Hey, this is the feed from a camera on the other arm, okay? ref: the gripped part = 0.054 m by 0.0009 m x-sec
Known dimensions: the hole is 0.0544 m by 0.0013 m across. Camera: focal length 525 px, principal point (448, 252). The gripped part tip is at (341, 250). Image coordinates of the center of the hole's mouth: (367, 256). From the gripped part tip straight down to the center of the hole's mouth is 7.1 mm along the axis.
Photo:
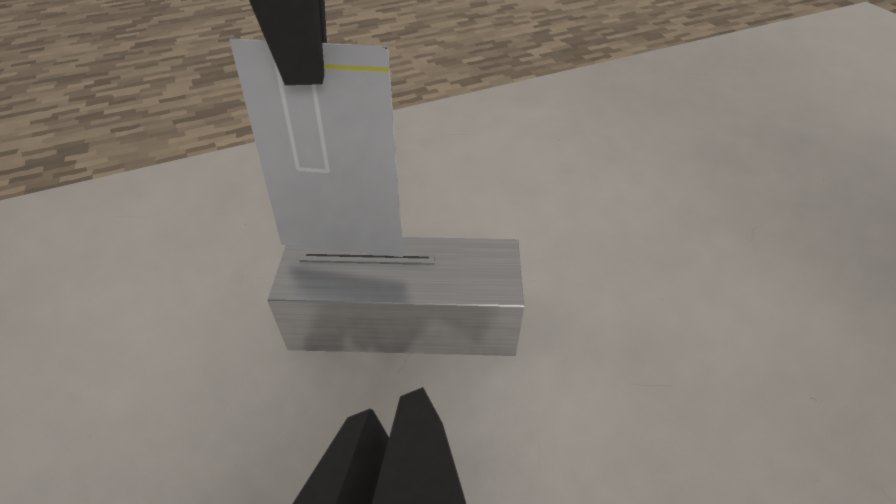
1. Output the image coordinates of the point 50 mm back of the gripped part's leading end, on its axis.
(323, 143)
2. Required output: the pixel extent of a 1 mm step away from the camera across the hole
1.7
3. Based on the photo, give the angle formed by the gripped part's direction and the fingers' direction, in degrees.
9°
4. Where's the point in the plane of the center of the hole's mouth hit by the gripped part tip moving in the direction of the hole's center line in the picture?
(343, 261)
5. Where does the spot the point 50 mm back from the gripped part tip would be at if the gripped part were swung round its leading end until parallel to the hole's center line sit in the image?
(320, 154)
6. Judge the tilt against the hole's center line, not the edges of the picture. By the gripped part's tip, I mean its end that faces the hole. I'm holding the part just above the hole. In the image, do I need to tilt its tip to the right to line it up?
Yes
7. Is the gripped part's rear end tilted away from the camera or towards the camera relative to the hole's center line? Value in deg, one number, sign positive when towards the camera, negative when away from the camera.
-8
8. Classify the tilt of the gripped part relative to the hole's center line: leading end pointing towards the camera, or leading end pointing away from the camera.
towards
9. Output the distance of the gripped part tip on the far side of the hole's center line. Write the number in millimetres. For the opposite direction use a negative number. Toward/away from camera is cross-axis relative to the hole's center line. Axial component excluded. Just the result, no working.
-0.6
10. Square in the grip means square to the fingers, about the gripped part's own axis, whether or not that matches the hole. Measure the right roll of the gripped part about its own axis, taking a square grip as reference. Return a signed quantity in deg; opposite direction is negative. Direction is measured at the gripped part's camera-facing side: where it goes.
-13
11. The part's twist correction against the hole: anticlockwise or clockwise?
The twist correction is anticlockwise.
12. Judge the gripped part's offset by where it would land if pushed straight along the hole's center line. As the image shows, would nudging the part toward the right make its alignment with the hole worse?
No
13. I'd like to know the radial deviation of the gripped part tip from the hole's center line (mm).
10.5 mm
